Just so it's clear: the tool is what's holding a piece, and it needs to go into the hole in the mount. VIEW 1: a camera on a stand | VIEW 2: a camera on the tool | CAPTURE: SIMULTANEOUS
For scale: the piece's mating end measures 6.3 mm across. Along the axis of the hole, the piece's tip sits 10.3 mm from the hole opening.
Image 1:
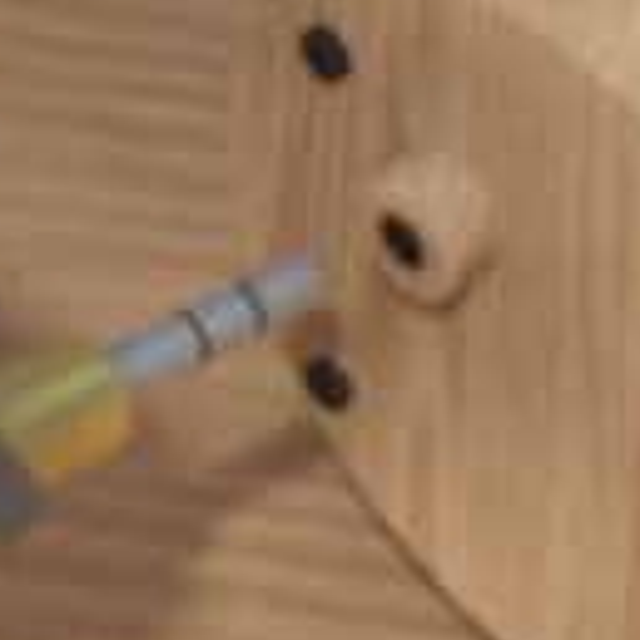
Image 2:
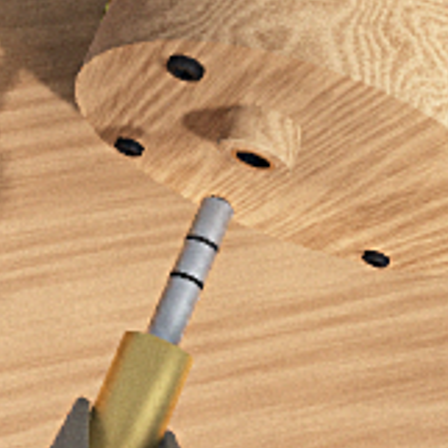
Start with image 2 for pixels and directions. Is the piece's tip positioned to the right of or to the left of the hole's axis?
left

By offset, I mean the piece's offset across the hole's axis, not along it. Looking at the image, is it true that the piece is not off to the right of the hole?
Yes

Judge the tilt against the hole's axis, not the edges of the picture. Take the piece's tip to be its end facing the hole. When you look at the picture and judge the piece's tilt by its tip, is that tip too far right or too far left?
The tip is too far right.

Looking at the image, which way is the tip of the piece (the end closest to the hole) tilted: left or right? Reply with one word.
right

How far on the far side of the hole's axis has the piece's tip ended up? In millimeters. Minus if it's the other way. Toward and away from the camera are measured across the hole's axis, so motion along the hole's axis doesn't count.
-0.7

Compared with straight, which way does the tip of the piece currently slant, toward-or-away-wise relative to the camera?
Away from the camera

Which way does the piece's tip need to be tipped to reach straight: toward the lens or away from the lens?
Toward the lens, by 7°.
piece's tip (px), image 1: (311, 275)
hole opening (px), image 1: (402, 242)
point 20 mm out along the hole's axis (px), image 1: (264, 337)
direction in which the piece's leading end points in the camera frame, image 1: [0.78, -0.45, 0.44]
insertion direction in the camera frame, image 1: [0.74, -0.55, 0.38]
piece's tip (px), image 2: (219, 202)
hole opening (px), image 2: (252, 159)
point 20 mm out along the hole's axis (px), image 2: (216, 256)
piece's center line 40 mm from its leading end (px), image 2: (136, 400)
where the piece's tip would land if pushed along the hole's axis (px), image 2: (238, 153)
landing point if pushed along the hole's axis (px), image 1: (382, 227)

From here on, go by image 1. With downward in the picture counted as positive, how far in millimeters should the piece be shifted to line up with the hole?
+2.5 mm

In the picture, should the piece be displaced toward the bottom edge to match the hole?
Yes
